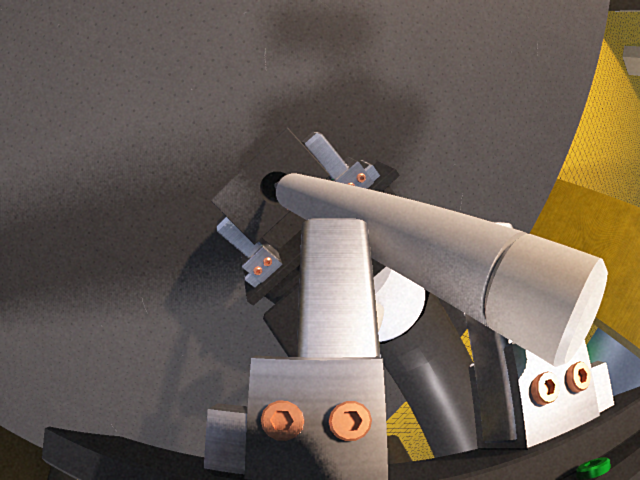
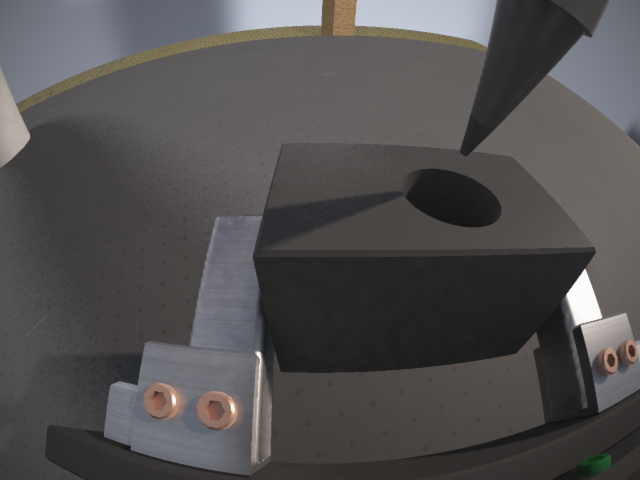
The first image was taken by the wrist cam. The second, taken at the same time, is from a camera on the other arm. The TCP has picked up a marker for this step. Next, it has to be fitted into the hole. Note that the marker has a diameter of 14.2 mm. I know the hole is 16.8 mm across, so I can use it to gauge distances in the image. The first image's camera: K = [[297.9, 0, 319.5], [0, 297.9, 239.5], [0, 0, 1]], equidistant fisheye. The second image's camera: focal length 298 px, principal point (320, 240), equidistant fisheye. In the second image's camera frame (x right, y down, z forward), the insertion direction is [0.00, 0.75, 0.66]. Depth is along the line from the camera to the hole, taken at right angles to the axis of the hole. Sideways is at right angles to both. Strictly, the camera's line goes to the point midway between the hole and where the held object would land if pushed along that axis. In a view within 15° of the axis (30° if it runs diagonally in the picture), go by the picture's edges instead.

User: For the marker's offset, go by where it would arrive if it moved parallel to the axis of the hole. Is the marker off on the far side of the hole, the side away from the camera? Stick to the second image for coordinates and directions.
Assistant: Yes
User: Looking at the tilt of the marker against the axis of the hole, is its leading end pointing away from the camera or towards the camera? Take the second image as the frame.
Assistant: away
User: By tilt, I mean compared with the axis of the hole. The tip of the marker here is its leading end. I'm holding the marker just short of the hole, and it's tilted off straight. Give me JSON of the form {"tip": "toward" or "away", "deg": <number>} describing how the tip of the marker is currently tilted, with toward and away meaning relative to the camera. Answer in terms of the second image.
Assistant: {"tip": "away", "deg": 5}
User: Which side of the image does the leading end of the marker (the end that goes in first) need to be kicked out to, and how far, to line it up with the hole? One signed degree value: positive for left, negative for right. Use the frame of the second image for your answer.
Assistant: -16°
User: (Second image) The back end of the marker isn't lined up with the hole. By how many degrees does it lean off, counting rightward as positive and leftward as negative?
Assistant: +16°
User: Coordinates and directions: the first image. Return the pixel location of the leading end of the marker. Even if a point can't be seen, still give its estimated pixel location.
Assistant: (275, 184)
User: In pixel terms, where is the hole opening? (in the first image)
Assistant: (276, 188)
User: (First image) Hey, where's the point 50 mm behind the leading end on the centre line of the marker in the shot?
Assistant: (318, 201)
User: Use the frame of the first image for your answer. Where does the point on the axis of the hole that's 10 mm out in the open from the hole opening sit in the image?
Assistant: (276, 190)
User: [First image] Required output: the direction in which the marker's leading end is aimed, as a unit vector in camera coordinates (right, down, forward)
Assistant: [-0.41, -0.27, 0.87]
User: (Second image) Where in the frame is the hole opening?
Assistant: (452, 193)
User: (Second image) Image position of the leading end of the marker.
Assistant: (463, 153)
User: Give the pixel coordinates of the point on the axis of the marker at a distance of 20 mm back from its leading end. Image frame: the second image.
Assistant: (526, 39)
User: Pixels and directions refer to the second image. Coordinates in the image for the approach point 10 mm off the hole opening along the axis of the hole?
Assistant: (467, 134)
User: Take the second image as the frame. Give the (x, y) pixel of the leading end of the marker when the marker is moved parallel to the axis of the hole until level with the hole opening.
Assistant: (454, 187)
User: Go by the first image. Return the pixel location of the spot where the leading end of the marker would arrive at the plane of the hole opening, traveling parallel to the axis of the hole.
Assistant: (275, 183)
